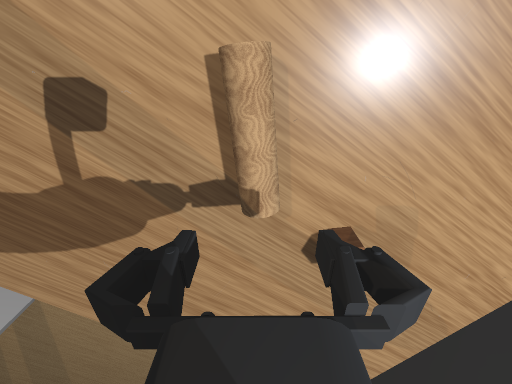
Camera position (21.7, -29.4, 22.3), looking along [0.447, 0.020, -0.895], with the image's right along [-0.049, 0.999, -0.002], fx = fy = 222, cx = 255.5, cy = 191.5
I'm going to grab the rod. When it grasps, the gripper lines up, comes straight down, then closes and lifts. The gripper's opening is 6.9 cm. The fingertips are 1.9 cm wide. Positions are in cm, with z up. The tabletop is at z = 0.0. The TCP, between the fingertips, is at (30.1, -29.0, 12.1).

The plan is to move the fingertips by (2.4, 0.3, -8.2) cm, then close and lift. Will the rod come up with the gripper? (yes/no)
no

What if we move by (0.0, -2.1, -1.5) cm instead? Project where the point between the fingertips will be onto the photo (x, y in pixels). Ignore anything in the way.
(223, 226)

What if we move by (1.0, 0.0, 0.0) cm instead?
(256, 256)
